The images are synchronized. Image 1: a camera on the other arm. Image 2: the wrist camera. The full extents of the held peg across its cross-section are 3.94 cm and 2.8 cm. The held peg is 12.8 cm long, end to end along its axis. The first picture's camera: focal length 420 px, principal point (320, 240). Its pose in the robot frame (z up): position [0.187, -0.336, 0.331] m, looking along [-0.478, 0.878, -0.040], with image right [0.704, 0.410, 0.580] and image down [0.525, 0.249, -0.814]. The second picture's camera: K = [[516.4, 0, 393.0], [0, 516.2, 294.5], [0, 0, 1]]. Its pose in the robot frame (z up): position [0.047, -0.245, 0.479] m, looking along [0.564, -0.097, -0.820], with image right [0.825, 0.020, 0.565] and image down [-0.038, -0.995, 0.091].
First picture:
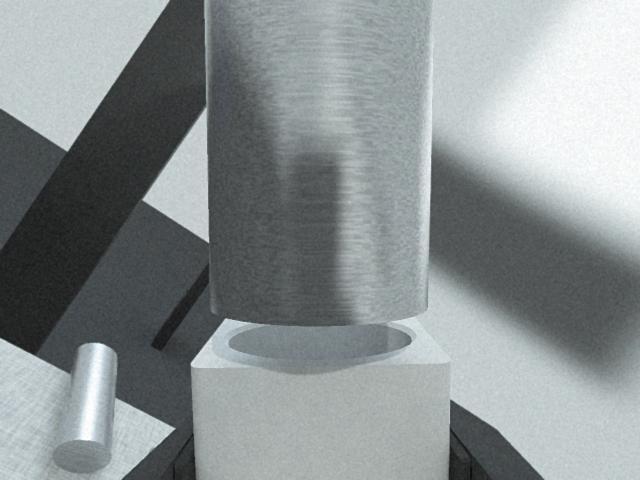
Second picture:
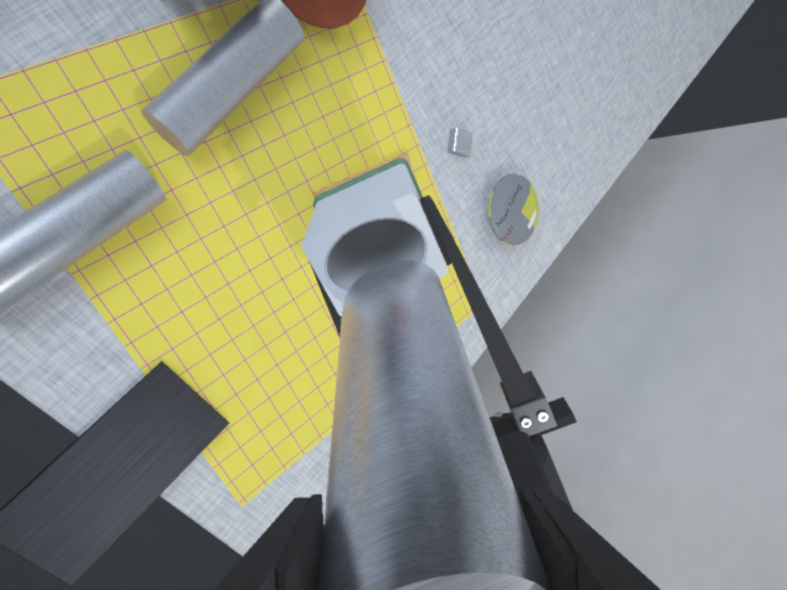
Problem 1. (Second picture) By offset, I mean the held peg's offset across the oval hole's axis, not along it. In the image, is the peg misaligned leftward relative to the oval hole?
No
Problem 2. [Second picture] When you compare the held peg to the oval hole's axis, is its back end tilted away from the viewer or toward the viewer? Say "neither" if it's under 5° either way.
neither
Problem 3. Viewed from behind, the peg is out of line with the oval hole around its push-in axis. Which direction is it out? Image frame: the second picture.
Counterclockwise
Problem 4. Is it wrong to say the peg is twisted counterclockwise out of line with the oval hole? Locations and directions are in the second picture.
No
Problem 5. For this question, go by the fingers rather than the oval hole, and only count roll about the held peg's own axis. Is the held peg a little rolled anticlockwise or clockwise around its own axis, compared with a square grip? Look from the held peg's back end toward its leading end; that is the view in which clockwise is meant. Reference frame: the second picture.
anticlockwise
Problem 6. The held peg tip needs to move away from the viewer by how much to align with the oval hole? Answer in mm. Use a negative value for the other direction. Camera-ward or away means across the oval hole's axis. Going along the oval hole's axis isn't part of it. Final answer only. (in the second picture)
-12.9
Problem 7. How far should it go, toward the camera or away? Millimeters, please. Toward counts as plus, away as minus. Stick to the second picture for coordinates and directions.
+12.9 mm
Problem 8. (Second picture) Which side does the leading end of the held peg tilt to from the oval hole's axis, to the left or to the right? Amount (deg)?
1° left
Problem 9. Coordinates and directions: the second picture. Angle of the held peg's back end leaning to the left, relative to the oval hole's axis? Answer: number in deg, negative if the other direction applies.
-1
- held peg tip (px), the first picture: (319, 305)
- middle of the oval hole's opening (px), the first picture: (319, 334)
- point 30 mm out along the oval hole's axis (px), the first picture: (317, 196)
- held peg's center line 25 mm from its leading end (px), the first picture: (320, 167)
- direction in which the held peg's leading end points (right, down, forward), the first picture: [0.00, 1.00, 0.07]
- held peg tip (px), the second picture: (391, 299)
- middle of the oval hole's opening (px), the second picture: (375, 258)
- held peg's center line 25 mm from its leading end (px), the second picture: (395, 329)
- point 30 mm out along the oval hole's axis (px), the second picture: (376, 291)
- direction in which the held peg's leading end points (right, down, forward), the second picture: [-0.05, -0.40, 0.91]
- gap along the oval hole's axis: 9.9 mm
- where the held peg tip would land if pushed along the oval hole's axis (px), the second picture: (390, 288)
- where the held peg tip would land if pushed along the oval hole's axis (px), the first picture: (320, 357)
